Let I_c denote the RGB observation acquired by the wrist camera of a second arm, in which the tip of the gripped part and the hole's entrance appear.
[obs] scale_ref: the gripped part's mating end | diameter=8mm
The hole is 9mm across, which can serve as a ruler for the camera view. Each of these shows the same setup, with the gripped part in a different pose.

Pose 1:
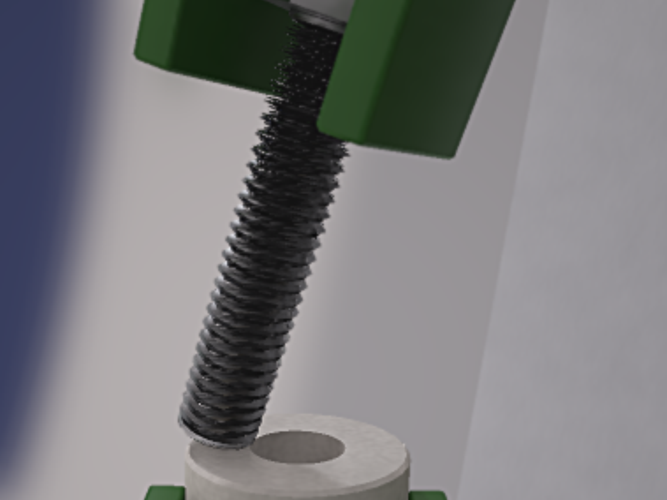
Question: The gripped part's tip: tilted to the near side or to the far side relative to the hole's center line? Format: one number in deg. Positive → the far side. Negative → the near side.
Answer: +10.3

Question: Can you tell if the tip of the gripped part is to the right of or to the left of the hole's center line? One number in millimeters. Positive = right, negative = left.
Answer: -7.7

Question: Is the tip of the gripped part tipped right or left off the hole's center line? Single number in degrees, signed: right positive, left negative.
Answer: -15.9

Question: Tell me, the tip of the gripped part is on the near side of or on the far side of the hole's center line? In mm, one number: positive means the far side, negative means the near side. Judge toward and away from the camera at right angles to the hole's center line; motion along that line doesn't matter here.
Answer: +1.3
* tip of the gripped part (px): (216, 428)
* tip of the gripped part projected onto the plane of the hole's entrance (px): (216, 441)

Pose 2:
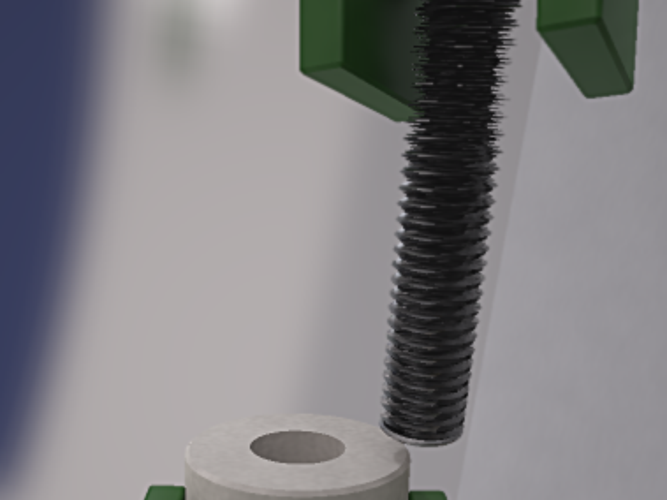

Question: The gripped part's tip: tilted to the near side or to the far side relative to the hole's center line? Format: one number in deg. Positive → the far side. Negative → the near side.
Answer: +8.0

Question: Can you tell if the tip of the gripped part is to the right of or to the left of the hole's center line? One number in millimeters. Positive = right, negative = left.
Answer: +11.4

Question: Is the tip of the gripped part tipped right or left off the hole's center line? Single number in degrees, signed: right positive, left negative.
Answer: -1.6
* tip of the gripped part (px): (420, 428)
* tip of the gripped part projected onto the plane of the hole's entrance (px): (419, 449)

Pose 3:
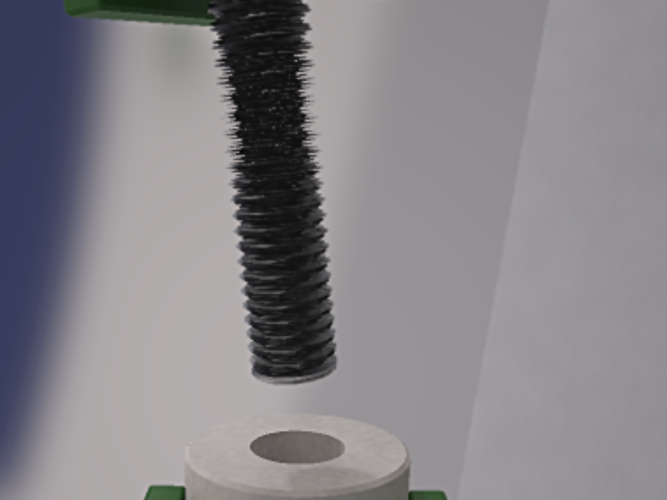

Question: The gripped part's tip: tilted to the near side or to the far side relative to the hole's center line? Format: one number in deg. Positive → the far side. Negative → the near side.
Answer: +5.7

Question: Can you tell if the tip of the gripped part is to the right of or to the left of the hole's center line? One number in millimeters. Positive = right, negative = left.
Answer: -0.4

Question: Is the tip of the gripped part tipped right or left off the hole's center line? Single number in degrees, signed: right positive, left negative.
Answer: +6.2

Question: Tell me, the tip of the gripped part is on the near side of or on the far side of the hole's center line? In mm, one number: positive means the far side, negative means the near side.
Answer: -1.3
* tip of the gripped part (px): (294, 370)
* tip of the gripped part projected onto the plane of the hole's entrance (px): (293, 451)

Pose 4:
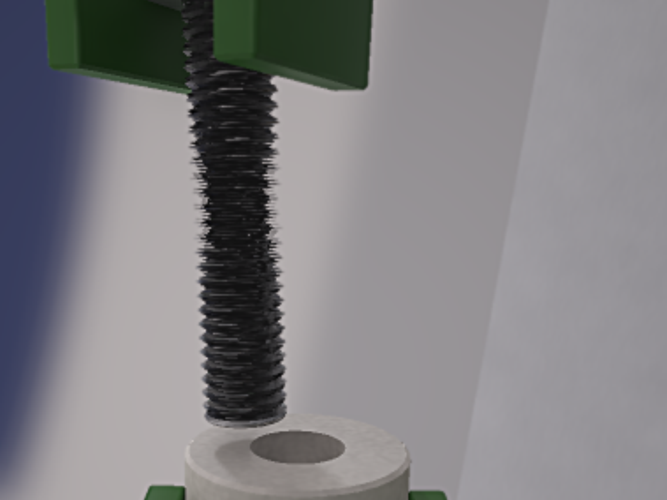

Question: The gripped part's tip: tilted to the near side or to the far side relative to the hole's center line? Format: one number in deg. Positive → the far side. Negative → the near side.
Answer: -1.4

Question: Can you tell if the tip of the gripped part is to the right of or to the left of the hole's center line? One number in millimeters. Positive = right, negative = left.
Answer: -4.9

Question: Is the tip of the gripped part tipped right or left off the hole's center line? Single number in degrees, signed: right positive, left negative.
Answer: +2.3

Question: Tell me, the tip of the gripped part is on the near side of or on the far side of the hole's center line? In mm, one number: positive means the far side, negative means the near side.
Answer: +0.7
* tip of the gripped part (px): (245, 416)
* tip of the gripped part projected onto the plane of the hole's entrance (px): (245, 443)

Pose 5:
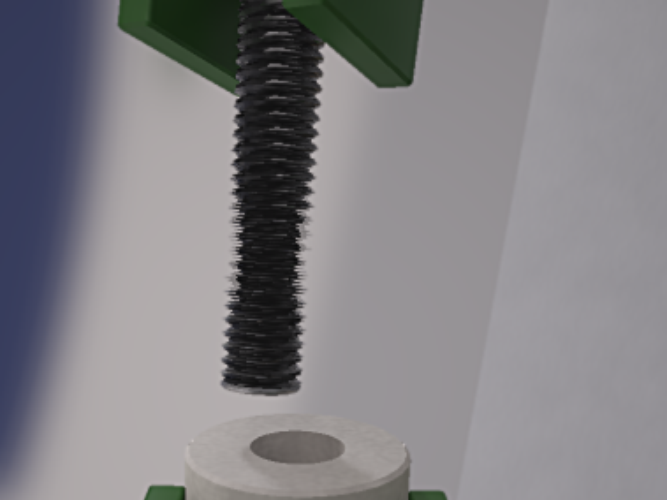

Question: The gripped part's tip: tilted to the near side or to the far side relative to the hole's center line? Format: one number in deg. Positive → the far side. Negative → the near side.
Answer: -5.2

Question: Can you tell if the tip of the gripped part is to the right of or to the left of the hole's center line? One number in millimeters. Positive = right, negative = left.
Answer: -3.6

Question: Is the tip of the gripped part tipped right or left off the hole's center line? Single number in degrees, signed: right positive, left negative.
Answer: -3.0

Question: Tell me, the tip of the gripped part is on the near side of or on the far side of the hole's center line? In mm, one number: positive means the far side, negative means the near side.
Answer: +2.5
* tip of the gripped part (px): (260, 388)
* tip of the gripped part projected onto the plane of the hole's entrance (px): (260, 437)
